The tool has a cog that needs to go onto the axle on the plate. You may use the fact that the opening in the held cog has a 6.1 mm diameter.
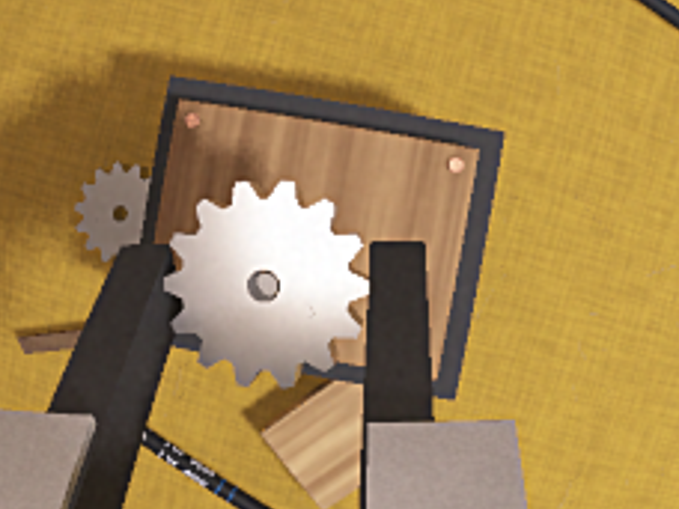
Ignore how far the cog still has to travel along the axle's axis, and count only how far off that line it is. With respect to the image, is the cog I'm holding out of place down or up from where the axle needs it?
up
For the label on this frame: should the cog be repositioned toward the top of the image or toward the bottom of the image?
Bottom
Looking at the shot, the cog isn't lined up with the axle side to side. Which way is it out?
Right
